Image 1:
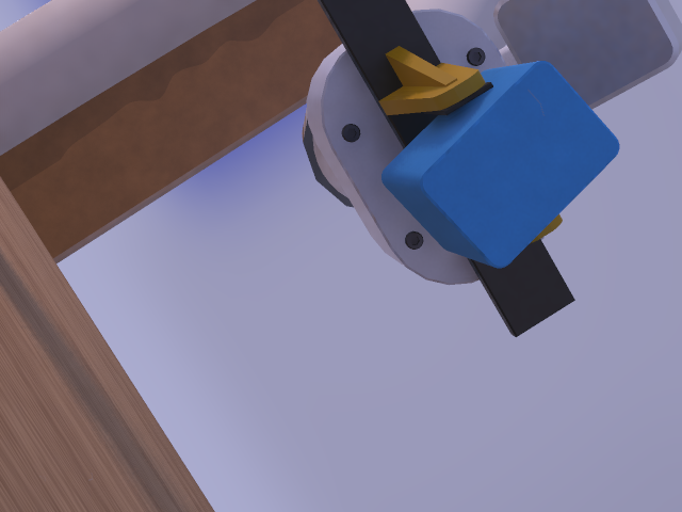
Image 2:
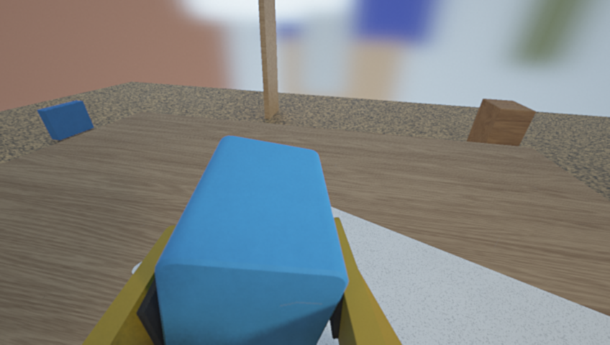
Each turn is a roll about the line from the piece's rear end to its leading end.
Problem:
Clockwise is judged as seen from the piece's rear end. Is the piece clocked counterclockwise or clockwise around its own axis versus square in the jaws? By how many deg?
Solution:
Clockwise, 13°
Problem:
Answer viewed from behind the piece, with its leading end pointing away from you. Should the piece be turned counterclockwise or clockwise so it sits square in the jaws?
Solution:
Counterclockwise
